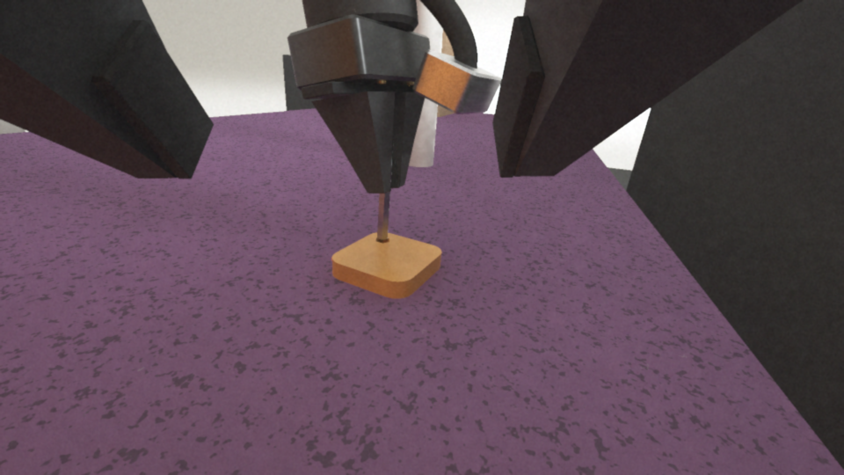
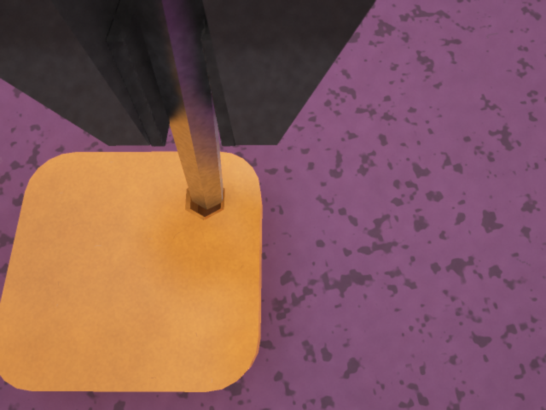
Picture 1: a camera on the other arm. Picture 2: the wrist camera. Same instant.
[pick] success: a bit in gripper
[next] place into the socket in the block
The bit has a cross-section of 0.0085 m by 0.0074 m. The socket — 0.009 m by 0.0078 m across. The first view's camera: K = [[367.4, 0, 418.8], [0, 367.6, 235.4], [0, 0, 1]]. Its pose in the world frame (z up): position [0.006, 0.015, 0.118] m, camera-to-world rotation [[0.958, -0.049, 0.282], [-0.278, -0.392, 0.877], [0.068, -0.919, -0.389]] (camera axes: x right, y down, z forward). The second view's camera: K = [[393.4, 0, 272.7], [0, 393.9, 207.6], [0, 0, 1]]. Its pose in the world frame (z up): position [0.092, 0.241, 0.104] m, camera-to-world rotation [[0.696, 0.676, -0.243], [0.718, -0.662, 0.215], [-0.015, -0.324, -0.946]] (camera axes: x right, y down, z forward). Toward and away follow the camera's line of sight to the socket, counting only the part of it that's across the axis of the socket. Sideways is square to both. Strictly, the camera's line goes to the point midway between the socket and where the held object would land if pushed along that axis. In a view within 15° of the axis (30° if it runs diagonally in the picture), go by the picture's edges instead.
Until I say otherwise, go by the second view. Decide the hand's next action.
Swing the bit's upper end 6° to the left, pivoting on its tip. Shift the bit 1.1 mm to the left and 0.5 mm nearer to the camera. Then push it straight in.

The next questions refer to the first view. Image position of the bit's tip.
(382, 238)

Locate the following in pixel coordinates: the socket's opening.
(382, 240)

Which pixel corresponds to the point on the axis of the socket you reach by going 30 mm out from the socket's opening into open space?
(384, 199)

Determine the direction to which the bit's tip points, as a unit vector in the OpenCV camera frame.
[-0.08, 0.95, 0.29]

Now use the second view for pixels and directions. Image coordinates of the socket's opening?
(205, 199)

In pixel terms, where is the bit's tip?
(208, 194)

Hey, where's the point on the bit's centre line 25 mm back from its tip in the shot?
(198, 144)

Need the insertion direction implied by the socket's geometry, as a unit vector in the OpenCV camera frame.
[0.02, 0.32, 0.95]

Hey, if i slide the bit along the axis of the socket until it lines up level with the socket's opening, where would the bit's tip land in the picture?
(208, 195)

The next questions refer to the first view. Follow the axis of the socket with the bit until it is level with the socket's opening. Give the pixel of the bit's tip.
(382, 239)

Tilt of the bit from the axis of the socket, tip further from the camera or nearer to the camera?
nearer

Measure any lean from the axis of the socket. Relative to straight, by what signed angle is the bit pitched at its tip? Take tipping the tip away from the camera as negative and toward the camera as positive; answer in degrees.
+6°
